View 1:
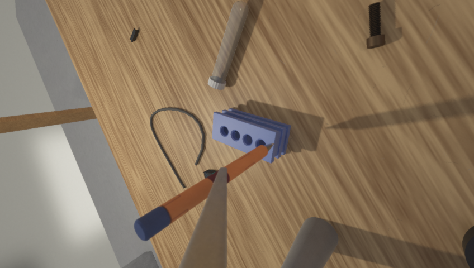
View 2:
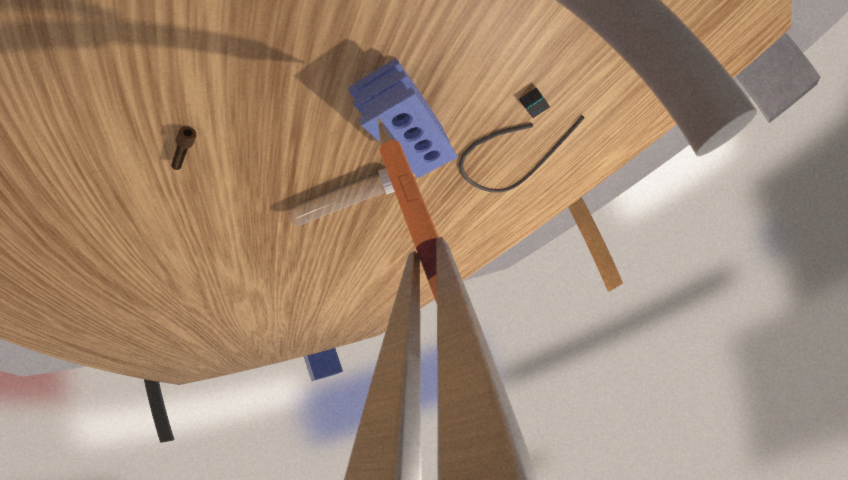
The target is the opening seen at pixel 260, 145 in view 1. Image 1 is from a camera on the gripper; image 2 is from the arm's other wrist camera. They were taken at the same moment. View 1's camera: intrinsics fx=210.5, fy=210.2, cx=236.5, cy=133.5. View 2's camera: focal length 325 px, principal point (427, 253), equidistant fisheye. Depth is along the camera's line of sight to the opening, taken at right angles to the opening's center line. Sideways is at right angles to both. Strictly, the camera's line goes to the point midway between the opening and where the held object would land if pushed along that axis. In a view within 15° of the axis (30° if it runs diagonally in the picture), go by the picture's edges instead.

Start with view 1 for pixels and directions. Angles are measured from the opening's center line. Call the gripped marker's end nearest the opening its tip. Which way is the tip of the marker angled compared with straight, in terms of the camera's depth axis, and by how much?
Away from the camera, 2°

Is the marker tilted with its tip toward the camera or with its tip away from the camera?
It's tilted 2° with its tip away from the camera.

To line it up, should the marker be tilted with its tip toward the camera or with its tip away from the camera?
Tilt it 2° with its tip toward the camera.

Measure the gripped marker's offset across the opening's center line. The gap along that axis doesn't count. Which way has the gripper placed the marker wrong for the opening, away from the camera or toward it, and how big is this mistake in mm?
Toward the camera, 17 mm.

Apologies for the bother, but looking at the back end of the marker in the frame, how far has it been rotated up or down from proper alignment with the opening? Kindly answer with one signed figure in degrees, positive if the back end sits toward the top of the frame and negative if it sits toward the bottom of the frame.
-3°

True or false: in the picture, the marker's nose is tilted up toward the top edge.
True

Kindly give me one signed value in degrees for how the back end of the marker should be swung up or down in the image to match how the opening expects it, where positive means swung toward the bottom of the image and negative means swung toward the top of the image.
-3°
